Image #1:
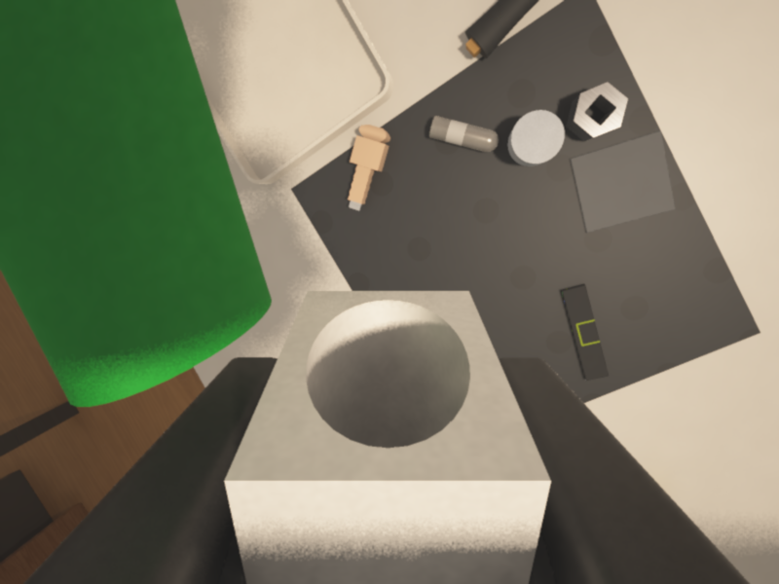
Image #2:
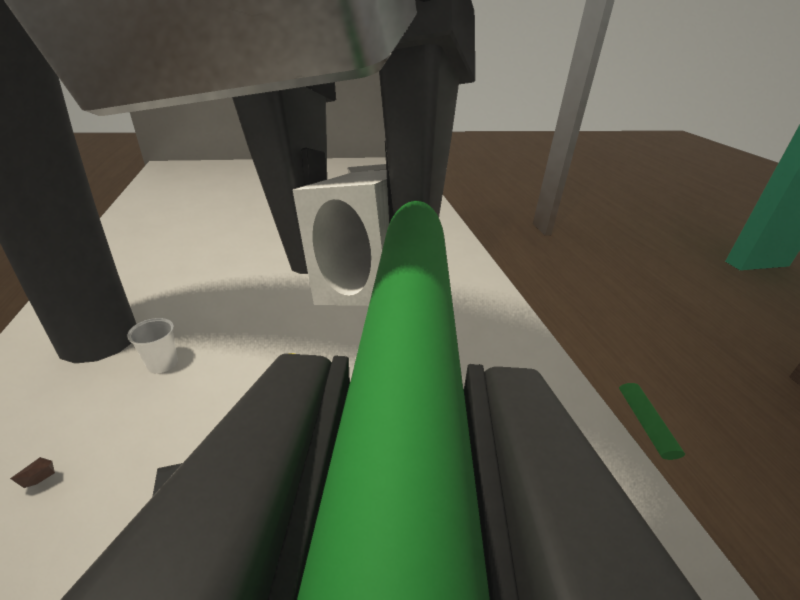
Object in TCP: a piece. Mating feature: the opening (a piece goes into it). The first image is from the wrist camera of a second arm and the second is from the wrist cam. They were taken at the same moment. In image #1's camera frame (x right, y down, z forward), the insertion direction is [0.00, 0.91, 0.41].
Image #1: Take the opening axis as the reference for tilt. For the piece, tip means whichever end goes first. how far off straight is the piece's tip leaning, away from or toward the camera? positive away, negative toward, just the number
-9°

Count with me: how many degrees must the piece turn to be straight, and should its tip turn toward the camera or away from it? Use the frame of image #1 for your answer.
9 degrees, away from the camera.

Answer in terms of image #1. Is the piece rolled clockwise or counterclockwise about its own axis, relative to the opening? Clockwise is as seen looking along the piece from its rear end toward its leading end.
clockwise

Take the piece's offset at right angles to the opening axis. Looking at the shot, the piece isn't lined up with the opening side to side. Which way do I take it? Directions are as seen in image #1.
Right

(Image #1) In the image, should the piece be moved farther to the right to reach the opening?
Yes

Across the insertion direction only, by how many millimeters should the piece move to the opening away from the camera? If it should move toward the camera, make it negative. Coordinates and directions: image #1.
-5.0 mm
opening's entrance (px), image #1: (388, 353)
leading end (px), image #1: (188, 335)
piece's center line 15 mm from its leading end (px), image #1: (121, 164)
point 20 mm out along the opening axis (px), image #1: (388, 116)
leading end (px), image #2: (414, 250)
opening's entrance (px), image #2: (341, 249)
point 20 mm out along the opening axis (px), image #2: (300, 277)
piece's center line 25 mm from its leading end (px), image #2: (411, 305)
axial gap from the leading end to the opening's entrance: 0.0018 m
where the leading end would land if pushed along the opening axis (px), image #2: (416, 248)
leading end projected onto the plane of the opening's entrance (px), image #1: (192, 352)

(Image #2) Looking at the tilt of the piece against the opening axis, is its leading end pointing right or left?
left

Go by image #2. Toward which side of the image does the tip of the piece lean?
Left

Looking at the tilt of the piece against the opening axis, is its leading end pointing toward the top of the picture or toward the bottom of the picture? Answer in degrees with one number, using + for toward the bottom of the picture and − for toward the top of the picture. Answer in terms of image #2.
-5
